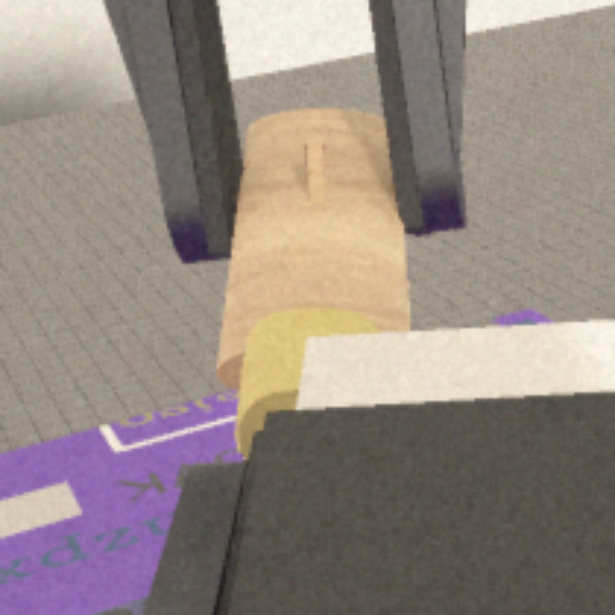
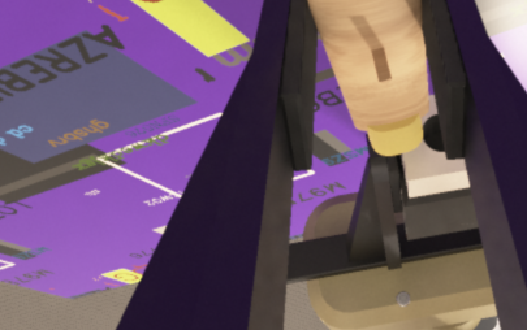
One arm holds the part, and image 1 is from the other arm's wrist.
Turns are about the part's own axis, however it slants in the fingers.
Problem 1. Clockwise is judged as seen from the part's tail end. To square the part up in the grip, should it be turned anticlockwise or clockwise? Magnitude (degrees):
8 degrees clockwise
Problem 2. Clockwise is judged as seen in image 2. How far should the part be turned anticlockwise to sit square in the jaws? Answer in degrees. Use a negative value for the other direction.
-8
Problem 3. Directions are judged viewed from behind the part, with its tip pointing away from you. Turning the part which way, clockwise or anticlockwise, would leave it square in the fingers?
Clockwise
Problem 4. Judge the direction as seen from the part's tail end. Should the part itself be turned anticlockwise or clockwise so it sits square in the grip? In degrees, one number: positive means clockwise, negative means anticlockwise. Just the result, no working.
8
